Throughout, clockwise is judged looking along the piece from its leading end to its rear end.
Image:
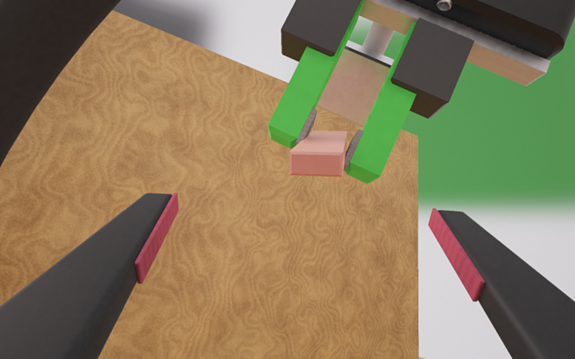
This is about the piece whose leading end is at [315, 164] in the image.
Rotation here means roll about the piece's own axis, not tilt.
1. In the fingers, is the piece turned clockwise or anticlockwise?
anticlockwise
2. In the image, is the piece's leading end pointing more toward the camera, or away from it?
toward
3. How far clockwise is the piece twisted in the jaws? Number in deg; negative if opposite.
-24
